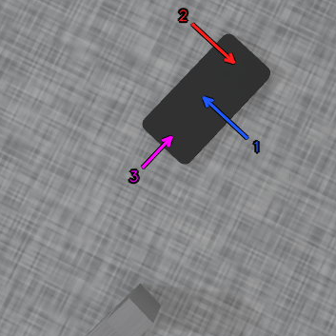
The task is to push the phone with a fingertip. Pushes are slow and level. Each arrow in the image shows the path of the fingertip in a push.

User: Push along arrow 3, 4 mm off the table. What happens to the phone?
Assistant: It slides along with almost no turn.
